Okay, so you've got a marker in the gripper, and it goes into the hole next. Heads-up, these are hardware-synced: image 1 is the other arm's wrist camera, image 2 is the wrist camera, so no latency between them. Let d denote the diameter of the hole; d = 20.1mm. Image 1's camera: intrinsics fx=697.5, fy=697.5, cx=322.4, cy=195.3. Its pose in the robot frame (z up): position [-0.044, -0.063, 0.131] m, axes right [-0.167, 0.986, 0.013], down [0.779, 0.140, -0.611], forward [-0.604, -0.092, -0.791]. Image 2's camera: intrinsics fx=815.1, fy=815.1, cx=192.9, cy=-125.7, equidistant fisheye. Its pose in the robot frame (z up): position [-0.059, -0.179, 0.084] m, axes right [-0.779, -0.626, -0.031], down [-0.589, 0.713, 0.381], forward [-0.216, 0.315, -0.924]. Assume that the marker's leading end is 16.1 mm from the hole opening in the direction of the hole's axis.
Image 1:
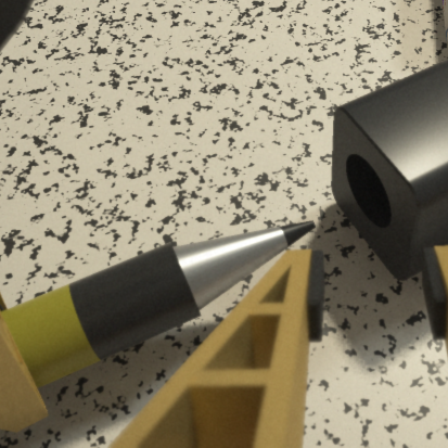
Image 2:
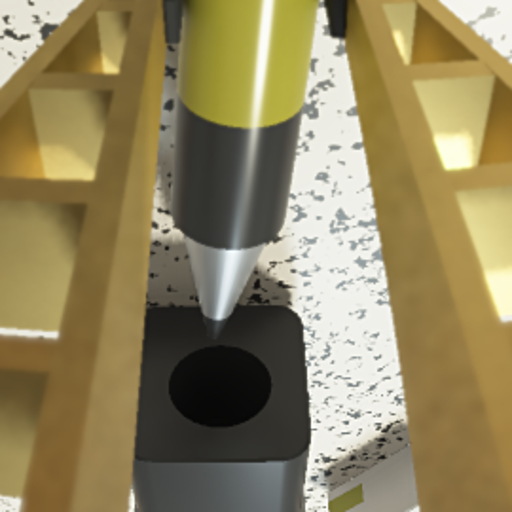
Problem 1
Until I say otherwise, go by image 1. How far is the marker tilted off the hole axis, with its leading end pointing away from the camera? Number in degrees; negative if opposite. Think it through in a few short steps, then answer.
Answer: If it were straight, the marker would be seen about 72° from end-on
It's seen about 78° from end-on
Its tail end leans 78 - 72 = 6° away from the camera, so its leading end points toward the camera
So: -6

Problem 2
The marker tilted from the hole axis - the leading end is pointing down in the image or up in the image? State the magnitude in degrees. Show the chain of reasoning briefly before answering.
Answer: Leading end at [314, 223]
50 mm back along its center line: [113, 309]
If it were straight, that would be at [117, 320]
The difference has a component of 11.8 px up in the image
At about 4.53 px/mm, that's 11.8 / 4.53 = 2.6 mm
Its tail end leans asin(2.6 / 50) = 3° that way, so its leading end points down in the image
So: down, 3 deg
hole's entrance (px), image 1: [367, 191]
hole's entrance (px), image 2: [220, 385]
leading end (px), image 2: [213, 335]
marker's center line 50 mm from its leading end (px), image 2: [237, 124]
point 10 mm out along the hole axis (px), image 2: [219, 358]
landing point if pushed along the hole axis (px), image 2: [215, 380]
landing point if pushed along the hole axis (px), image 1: [369, 196]
